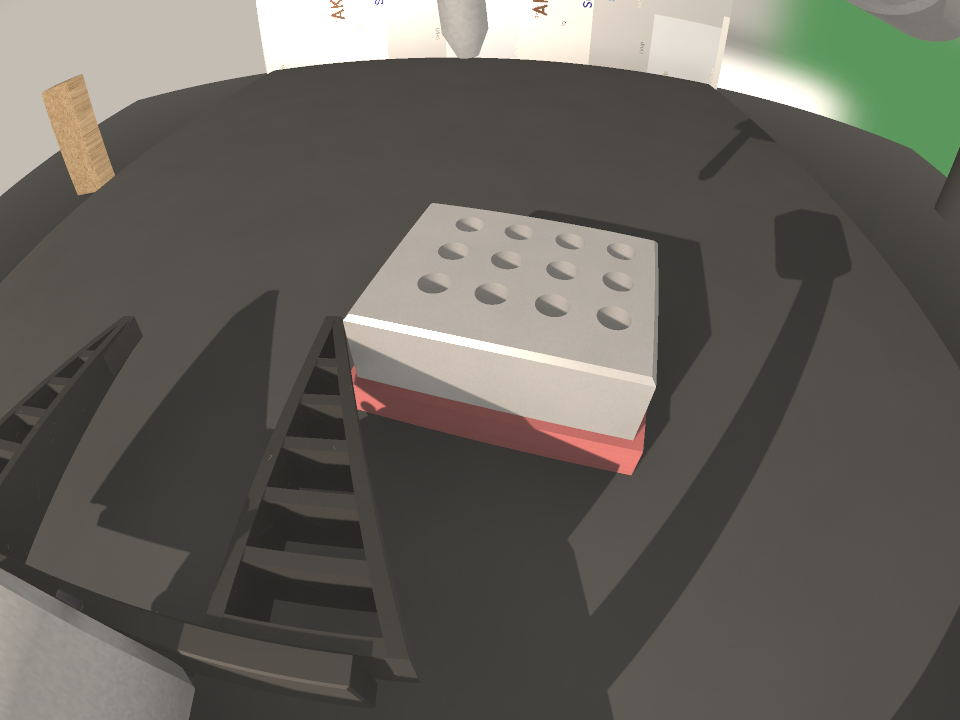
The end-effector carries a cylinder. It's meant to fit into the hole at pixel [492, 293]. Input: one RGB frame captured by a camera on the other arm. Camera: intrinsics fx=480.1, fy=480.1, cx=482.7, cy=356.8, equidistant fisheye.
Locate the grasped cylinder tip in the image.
(468, 55)
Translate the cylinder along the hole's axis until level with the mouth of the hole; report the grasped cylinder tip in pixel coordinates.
(470, 308)
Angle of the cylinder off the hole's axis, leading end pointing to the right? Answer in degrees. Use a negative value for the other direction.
6
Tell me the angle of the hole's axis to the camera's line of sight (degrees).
51°
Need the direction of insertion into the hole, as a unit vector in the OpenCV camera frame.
[-0.01, 0.69, 0.72]
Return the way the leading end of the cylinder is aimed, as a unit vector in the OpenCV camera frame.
[0.10, 0.62, 0.78]
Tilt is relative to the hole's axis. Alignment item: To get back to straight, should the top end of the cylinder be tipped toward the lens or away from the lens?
The top end should be tipped 5° away from the lens.
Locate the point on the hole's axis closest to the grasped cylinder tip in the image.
(498, 50)
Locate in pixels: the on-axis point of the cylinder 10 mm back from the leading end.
(462, 6)
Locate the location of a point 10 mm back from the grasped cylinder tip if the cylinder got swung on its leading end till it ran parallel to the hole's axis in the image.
(468, 6)
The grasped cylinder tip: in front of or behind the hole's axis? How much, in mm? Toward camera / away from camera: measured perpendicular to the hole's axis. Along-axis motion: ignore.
In front, 6 mm
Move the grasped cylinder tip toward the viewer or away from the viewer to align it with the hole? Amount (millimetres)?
Away, 6 mm
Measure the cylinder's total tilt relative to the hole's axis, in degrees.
8°
